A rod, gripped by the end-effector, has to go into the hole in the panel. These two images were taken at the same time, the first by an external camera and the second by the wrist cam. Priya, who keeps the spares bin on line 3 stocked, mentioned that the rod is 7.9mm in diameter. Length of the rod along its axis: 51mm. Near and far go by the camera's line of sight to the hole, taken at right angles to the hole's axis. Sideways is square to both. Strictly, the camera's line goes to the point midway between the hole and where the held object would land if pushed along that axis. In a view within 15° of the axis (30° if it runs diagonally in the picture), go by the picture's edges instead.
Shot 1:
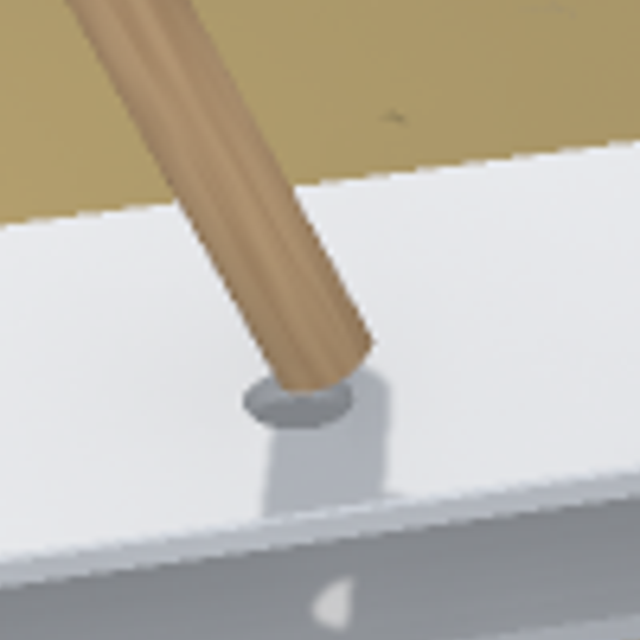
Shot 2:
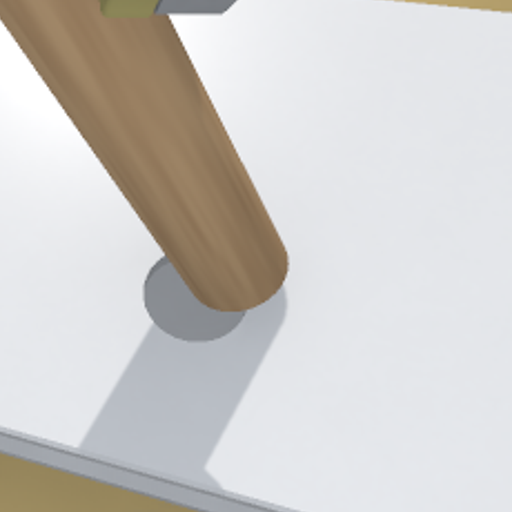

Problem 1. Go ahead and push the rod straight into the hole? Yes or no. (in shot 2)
No. Tilt the rod's top 23° right and 3° towards the camera, pivoting on its lower end. Move the rod 2 mm left and 3 mm towards the camera. Then guide it straight in.
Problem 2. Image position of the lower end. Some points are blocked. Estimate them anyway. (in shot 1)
[325, 359]
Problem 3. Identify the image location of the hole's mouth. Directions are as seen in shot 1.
[298, 399]
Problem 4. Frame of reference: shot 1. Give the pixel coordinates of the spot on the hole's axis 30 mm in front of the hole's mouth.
[286, 53]
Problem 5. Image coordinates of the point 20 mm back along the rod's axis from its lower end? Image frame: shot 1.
[212, 153]
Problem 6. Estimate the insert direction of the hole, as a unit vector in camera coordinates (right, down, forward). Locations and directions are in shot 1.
[0.01, 0.84, 0.54]
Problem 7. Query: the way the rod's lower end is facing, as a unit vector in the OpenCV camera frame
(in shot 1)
[0.40, 0.76, 0.51]
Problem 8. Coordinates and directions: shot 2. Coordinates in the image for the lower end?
[236, 268]
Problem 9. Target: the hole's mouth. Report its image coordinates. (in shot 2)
[195, 293]
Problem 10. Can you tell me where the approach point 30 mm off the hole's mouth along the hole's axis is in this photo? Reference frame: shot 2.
[241, 117]
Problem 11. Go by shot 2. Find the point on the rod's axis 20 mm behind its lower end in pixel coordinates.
[151, 127]
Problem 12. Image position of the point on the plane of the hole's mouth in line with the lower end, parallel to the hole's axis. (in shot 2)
[233, 275]
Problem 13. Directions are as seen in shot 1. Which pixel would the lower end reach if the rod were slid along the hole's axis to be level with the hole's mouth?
[325, 379]
